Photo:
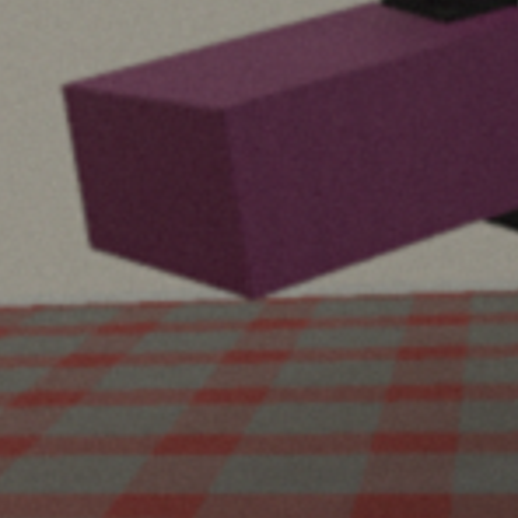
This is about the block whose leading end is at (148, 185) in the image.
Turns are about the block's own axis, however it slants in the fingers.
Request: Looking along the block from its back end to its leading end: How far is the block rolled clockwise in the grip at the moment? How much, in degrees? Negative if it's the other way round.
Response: 9

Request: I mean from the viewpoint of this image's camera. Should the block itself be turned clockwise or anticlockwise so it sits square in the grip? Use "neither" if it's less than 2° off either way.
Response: clockwise
